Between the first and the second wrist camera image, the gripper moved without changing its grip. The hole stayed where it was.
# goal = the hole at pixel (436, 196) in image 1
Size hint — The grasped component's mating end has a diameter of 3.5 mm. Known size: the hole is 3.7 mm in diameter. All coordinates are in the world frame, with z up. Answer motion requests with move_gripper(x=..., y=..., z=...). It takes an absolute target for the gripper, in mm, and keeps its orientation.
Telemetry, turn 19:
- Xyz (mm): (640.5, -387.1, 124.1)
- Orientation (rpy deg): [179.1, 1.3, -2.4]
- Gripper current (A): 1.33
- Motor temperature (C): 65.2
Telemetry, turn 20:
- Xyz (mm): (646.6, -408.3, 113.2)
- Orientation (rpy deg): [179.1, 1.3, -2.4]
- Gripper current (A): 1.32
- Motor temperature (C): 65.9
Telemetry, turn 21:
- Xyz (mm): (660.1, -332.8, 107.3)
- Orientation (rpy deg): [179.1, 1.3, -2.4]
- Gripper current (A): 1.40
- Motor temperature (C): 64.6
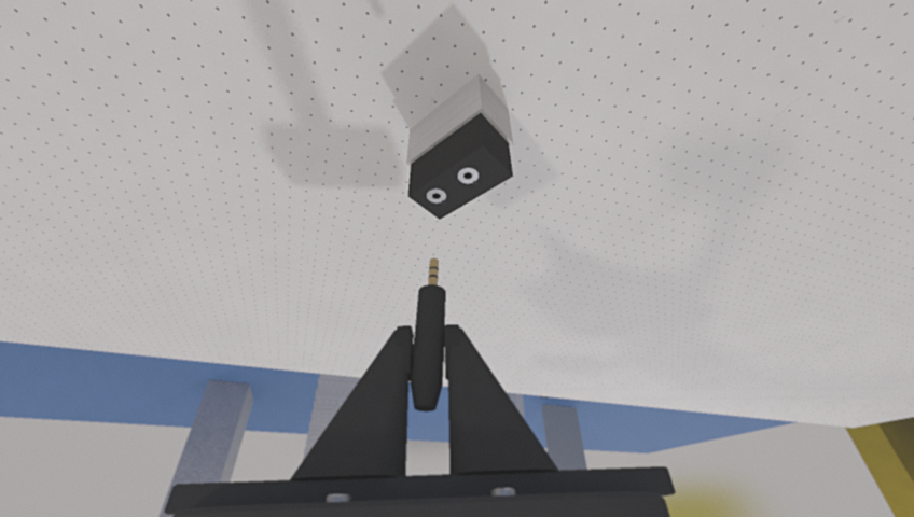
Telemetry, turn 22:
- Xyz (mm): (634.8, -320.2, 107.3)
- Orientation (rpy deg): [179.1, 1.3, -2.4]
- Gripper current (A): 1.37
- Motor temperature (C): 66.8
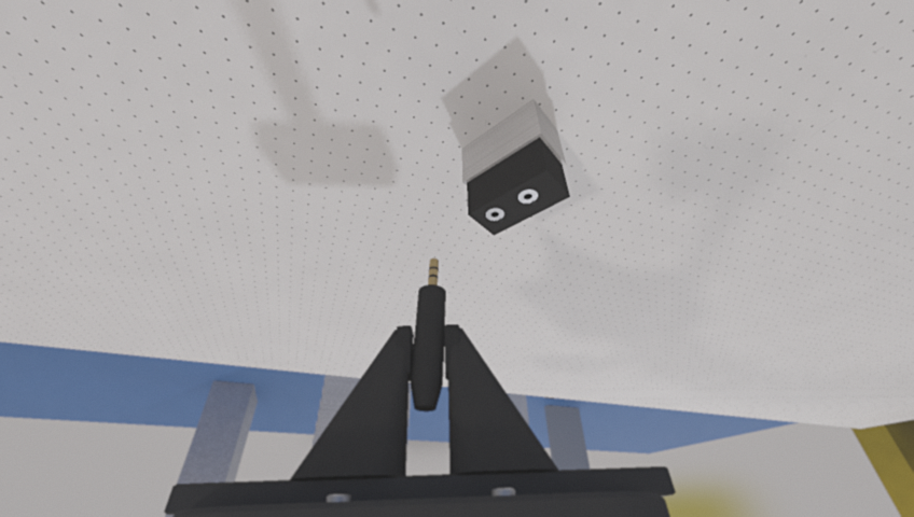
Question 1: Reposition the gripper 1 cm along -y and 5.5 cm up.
move_gripper(x=634.8, y=-330.2, z=162.3)
